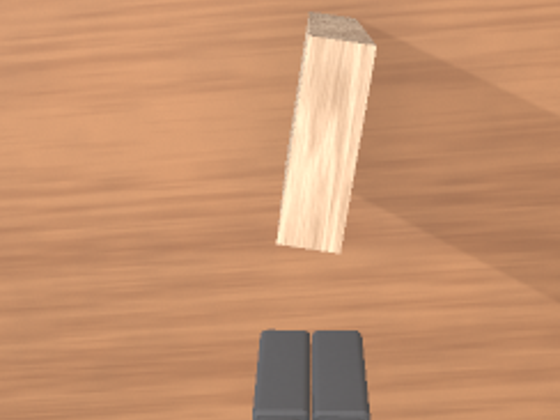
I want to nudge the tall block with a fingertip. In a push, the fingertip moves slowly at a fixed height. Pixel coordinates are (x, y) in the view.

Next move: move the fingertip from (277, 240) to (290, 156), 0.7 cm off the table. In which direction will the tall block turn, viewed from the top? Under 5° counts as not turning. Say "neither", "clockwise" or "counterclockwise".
neither
